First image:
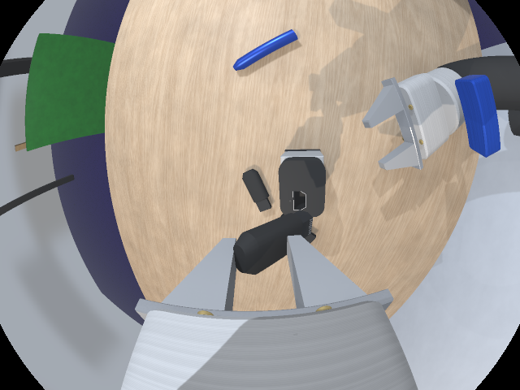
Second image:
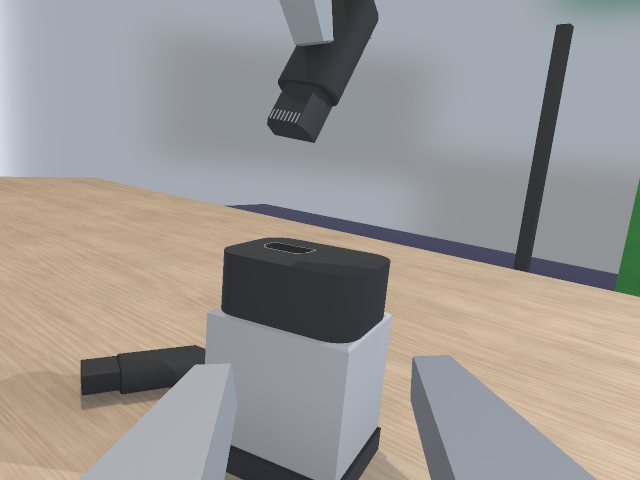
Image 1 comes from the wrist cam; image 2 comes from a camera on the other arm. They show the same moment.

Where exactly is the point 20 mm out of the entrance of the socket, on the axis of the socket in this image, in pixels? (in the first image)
[298, 210]

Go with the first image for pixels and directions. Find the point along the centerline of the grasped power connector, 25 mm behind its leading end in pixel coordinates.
[282, 236]

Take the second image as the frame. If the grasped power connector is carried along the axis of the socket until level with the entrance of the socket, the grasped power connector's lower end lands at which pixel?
[279, 250]

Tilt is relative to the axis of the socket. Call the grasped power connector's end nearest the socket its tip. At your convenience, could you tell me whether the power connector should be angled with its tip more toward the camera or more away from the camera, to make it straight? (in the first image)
Toward

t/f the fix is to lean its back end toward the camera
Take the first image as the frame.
false

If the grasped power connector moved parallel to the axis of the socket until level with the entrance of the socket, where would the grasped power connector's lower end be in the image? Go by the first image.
[306, 200]

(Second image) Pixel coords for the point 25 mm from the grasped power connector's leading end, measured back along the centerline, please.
[319, 69]

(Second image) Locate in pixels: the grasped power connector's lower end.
[288, 130]

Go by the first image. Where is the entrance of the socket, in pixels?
[299, 200]

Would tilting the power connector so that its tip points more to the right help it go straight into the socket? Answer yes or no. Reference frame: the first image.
no

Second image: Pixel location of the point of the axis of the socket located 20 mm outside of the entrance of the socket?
[291, 191]

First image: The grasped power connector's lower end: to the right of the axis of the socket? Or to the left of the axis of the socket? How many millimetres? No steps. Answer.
Right, 6 mm

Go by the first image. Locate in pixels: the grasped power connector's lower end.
[305, 223]

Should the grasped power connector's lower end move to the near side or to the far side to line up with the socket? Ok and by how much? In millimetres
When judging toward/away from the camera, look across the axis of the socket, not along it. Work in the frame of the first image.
0 mm

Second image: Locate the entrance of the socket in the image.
[287, 248]

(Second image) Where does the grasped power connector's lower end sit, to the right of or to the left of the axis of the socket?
Left

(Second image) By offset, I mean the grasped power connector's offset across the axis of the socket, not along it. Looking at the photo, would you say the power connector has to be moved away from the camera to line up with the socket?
Yes

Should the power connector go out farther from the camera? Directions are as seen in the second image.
Yes
